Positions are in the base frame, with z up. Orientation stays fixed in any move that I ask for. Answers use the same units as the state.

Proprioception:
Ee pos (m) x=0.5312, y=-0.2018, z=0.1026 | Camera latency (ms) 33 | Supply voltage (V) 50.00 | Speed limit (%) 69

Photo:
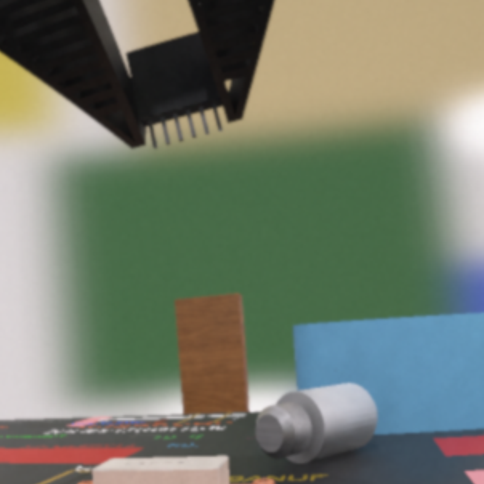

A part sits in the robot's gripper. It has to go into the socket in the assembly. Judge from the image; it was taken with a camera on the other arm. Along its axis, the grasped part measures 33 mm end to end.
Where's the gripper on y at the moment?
-0.2018 m

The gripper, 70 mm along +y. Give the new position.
x=0.5312, y=-0.1318, z=0.1026
